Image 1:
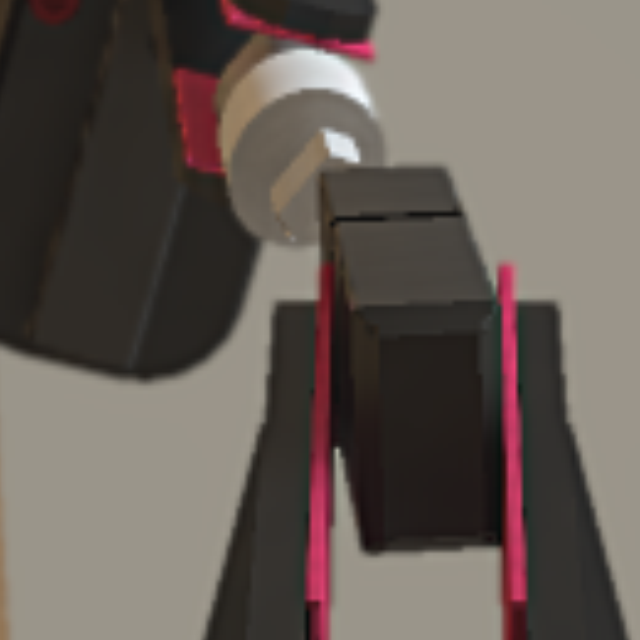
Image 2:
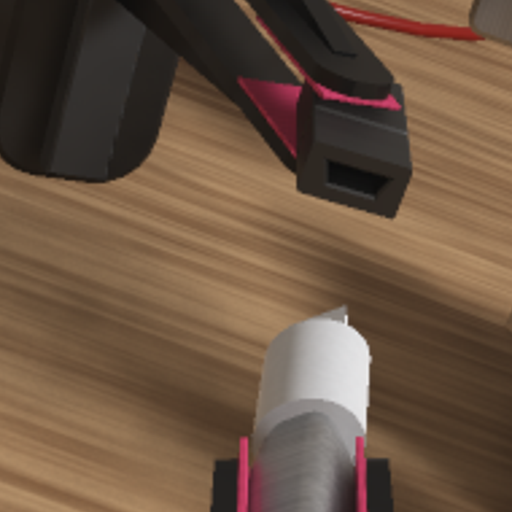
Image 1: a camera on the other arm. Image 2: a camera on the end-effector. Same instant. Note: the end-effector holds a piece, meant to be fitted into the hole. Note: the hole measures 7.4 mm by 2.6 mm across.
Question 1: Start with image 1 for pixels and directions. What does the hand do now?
Swing the piece's rear end 4 degrees towards the camera, pivoting on its leading end. Turn it 42 degrees clockwise, as seen from its rear end. Shift the piece 3 mm right and 3 mm towards the camera. Then guide it straight in.
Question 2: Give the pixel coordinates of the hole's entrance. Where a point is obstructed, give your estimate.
[386, 278]
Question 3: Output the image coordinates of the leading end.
[314, 193]
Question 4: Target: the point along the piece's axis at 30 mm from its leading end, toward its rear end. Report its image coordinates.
[287, 103]
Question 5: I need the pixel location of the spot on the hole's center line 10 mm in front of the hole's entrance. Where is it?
[371, 223]
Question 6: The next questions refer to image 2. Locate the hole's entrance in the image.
[354, 180]
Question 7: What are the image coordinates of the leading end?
[320, 322]
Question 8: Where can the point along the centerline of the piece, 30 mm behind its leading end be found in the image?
[302, 494]
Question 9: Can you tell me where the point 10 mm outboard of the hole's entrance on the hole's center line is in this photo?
[357, 222]
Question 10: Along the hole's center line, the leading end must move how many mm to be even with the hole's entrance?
30 mm
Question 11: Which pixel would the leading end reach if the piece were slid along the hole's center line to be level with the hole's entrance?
[317, 185]
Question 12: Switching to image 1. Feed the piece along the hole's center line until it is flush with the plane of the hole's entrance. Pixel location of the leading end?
[352, 351]
